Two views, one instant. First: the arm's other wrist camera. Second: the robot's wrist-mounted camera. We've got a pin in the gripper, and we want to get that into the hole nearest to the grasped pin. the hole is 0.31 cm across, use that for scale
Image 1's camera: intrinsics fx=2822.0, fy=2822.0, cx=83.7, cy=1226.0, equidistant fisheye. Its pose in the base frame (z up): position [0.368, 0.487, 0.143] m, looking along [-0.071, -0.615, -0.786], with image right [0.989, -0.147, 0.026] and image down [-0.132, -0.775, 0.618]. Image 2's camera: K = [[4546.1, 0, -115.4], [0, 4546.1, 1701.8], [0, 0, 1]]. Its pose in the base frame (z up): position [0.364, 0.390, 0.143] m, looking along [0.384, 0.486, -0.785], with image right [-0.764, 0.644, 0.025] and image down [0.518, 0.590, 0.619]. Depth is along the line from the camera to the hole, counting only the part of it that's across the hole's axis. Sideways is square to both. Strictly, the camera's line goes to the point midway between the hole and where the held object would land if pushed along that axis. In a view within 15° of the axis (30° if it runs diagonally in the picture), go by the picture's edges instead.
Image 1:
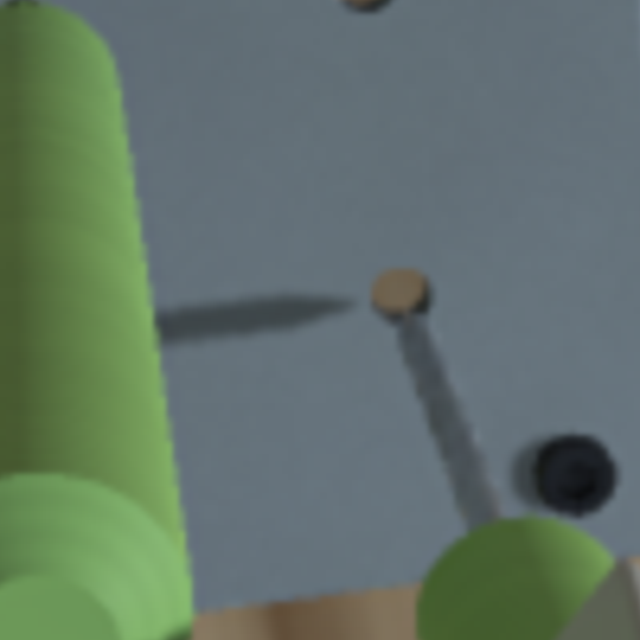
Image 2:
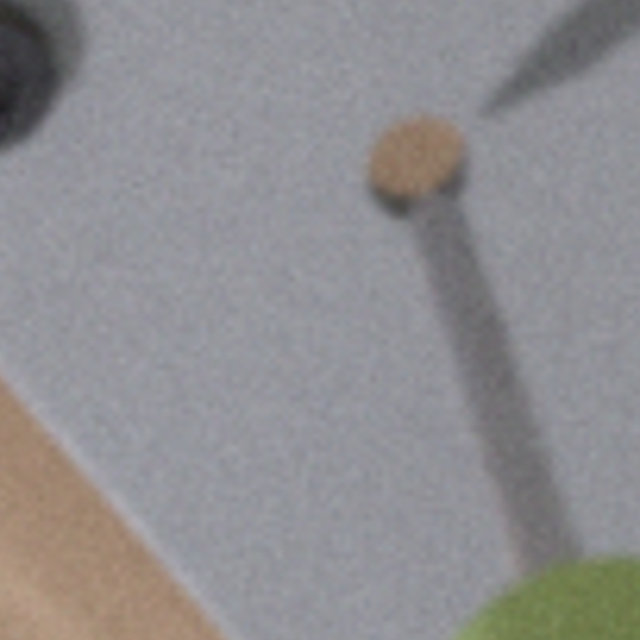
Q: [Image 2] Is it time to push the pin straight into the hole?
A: Yes. It's lined up and straight, so guide it straight in.
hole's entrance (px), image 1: [401, 296]
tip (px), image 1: [407, 312]
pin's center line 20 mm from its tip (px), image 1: [467, 470]
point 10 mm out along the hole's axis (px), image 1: [428, 367]
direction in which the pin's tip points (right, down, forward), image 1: [-0.03, -0.62, 0.79]
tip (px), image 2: [425, 193]
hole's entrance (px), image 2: [419, 169]
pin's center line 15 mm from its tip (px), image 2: [492, 396]
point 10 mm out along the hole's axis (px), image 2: [461, 297]
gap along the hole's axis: 2 mm
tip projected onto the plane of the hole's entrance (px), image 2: [416, 167]
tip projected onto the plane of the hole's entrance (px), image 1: [401, 298]
